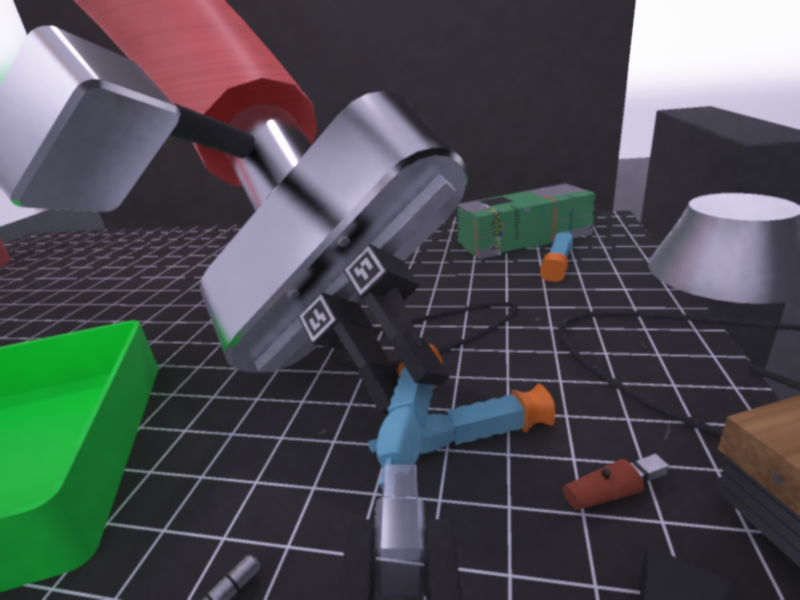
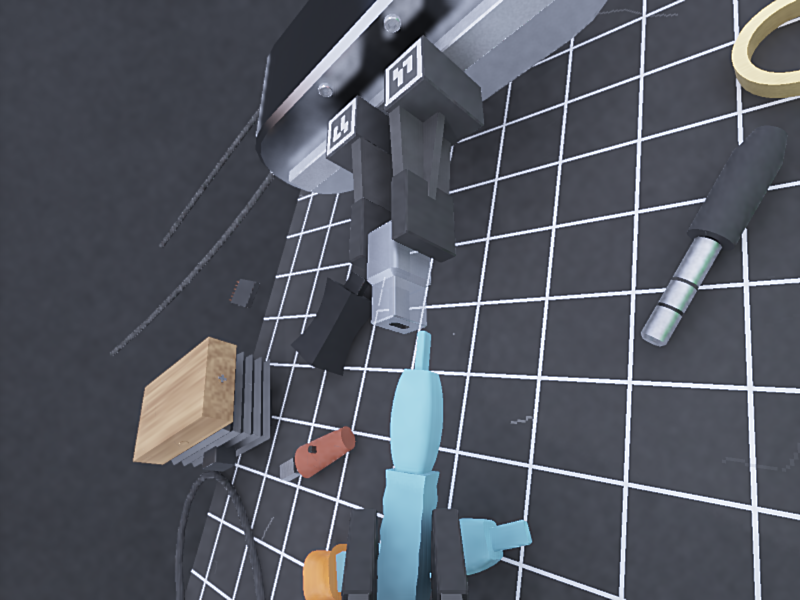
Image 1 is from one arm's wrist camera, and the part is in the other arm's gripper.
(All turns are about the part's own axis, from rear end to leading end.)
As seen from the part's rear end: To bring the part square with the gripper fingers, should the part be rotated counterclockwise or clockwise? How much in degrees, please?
22° clockwise
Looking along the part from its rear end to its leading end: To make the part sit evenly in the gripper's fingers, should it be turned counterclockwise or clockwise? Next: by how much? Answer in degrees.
22° clockwise
